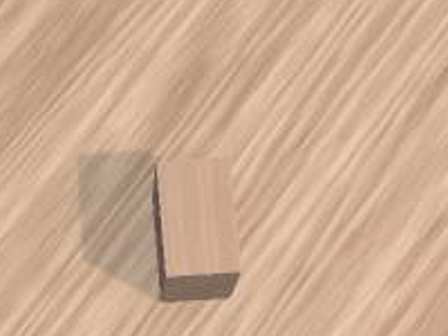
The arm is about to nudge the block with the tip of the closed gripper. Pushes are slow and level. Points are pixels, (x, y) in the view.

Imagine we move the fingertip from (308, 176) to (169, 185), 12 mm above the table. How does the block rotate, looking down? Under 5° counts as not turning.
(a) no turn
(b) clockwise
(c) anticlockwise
c
